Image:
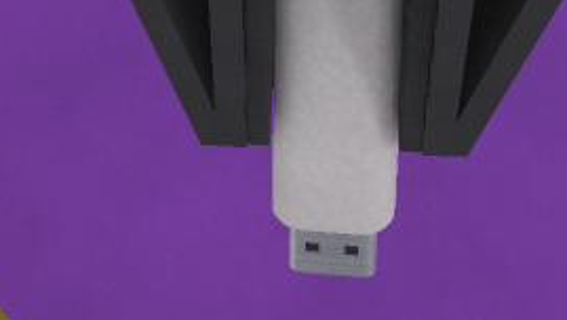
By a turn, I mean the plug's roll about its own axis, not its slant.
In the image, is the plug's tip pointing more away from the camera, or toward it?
Away
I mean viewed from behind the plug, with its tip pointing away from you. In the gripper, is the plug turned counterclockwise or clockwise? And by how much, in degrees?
Clockwise, 5 degrees
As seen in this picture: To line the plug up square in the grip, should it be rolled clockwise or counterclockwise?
Counterclockwise
